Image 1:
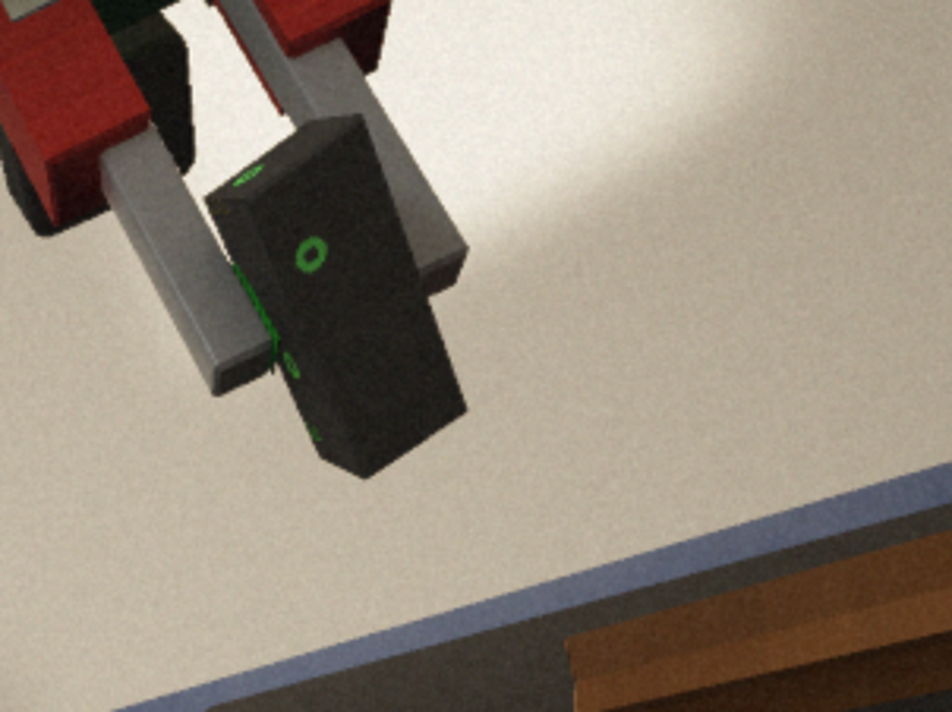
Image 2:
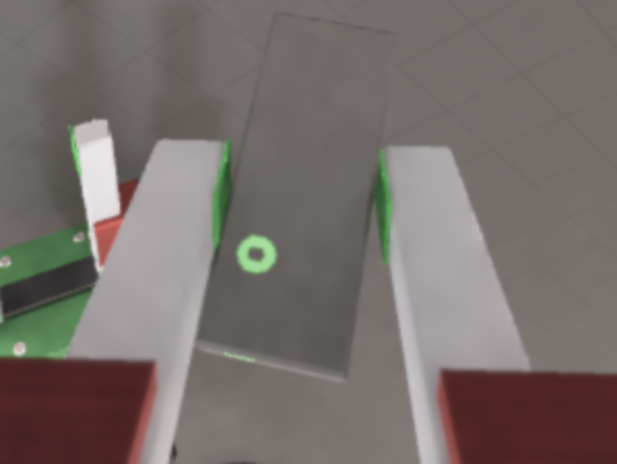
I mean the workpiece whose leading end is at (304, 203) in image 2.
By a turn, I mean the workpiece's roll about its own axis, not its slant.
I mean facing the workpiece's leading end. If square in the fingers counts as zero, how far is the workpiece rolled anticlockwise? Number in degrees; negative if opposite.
10

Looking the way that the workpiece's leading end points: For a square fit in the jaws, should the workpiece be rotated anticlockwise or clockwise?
Anticlockwise

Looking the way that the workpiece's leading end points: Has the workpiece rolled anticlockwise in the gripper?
No

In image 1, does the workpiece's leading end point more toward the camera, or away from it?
Toward

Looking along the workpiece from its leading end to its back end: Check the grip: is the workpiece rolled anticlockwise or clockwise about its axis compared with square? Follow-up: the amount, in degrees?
Anticlockwise, 10°
